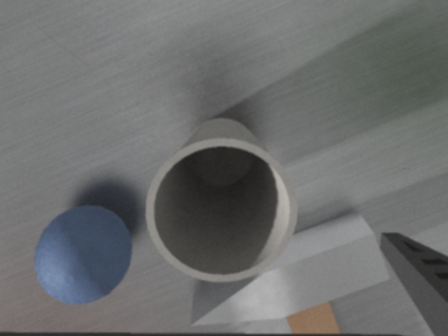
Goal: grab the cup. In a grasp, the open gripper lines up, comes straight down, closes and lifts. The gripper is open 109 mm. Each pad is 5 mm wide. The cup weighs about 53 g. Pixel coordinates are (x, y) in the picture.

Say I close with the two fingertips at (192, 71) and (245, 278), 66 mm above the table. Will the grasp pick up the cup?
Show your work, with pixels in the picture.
Way in: clear.
The fingers overlap it by 23 mm from their tips.
Width at the pads: 66 mm
Once gripped, the pads press on it head-on.
Weight: about 53 g
Center of mass: (221, 176), 6 mm horizontally from the middle of where it's gripped
The pads can hold that.
Answer: Yes.
